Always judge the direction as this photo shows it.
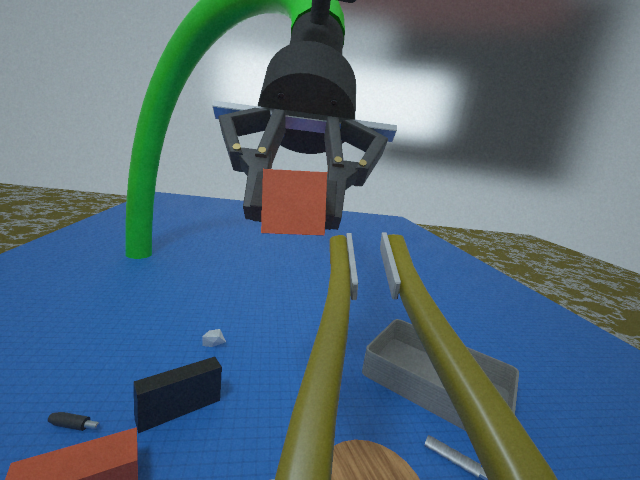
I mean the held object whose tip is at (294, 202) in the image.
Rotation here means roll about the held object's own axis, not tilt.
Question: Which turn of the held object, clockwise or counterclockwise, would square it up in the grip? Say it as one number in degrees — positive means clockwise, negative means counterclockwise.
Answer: 4
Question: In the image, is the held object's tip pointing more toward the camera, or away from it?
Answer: toward
